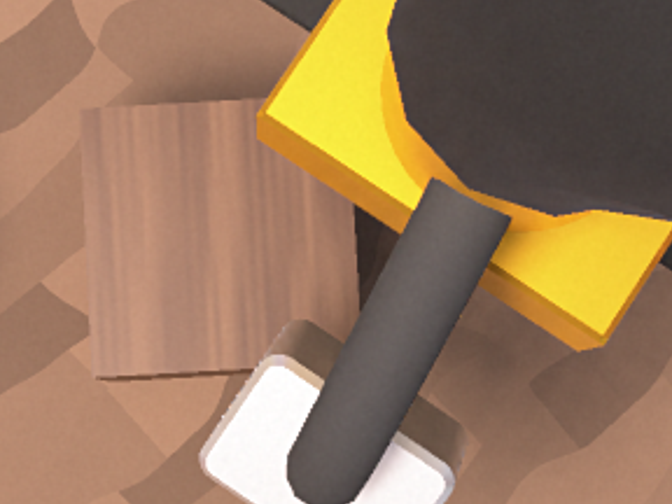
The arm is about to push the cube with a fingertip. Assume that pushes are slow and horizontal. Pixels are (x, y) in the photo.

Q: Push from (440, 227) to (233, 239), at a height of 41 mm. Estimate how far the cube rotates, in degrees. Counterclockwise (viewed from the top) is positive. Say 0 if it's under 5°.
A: 0
